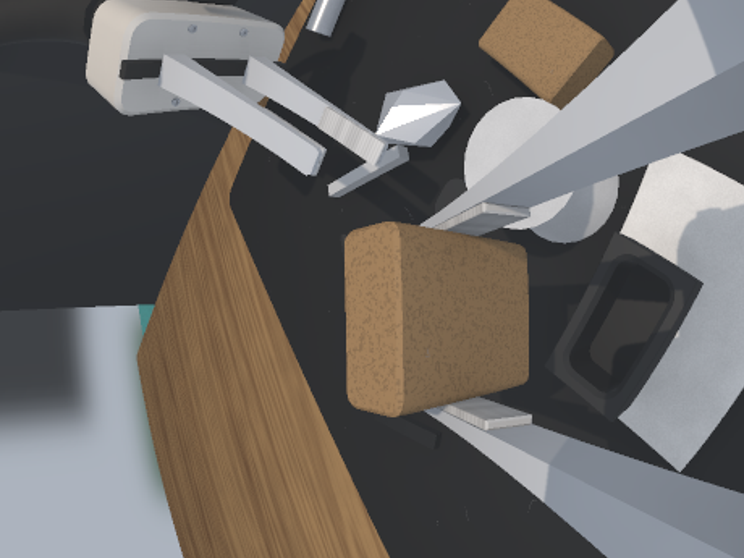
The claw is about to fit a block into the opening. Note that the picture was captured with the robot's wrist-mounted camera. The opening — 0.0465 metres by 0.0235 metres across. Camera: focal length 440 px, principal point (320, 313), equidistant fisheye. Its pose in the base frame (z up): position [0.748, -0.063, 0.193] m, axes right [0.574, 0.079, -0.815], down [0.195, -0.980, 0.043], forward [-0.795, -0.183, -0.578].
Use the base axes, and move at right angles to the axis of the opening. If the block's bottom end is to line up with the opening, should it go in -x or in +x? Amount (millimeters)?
+x, 25.9 mm
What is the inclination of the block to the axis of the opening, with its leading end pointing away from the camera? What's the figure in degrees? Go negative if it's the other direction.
-1.4
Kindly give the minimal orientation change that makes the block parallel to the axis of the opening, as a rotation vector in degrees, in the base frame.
[1, 2, 0]
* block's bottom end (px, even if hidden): (504, 314)
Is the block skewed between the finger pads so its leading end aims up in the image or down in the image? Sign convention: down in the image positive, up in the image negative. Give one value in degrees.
-0.9
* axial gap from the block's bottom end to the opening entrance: 39.8 mm
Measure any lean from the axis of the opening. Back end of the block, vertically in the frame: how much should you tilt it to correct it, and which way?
1.7°, down
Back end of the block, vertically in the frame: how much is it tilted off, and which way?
1.7°, up
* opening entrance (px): (617, 328)
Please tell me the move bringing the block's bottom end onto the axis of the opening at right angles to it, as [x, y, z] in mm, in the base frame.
[25.9, -1.4, 0.0]
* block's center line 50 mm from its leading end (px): (385, 319)
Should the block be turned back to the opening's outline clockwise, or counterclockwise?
clockwise
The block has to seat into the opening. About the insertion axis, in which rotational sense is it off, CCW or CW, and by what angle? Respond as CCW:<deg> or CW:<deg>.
CCW:32.9
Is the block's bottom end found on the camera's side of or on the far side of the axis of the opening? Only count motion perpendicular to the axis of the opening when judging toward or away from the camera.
far side
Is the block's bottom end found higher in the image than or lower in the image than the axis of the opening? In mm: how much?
higher, 10.1 mm
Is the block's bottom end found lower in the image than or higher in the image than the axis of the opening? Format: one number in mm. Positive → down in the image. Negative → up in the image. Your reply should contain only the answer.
-10.1
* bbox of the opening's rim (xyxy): [562, 253, 675, 400]
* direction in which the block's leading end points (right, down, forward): [0.83, -0.02, 0.55]
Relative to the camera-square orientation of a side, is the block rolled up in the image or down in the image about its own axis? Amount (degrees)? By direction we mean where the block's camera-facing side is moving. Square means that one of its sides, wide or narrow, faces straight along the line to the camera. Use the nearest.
down, 1.1°
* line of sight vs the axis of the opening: 16.6°
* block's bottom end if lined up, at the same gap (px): (579, 338)
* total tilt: 2.2°
